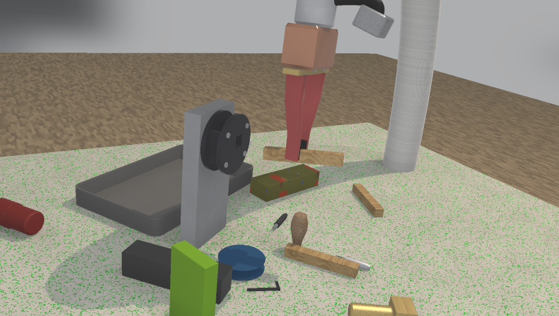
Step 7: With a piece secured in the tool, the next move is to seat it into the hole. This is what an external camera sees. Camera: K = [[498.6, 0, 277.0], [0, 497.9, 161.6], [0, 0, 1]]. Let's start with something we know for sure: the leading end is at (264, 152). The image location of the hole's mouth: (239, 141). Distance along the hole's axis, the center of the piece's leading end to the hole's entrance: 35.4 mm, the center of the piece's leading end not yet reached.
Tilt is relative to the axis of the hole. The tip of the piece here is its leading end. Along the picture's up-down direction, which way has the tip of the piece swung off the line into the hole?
Downward

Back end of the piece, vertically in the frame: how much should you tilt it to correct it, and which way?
9°, down

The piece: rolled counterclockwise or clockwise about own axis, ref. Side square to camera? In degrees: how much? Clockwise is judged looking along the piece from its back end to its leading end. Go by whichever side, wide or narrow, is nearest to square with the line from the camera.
Hard to tell from this view: somewhere between 21° clockwise and 19° counterclockwise. I'd look again from closer, or from another side.

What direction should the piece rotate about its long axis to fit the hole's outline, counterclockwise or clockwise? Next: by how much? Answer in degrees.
Unclear from this view: probably between 14° clockwise and 27° counterclockwise. A closer look or another angle would help.

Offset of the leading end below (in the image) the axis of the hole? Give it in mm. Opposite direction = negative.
6.1

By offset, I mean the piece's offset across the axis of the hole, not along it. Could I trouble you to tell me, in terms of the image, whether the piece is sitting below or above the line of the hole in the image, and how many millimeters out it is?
Below, 6.1 mm

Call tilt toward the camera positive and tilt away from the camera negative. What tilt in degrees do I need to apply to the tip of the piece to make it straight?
-11°

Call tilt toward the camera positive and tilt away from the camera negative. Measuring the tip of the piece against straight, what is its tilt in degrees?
+11°

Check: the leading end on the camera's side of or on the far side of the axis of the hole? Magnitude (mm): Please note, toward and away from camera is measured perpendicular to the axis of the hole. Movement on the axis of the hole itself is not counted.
Unclear from this view: probably between 0.0 mm and 13.0 mm to the far side. A closer look or another angle would help.
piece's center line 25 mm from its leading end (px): (284, 154)
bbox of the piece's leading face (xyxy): [262, 145, 265, 159]
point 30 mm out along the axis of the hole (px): (260, 146)
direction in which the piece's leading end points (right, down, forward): [-0.98, -0.09, 0.15]
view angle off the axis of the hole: 65°
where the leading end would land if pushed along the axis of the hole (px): (238, 146)
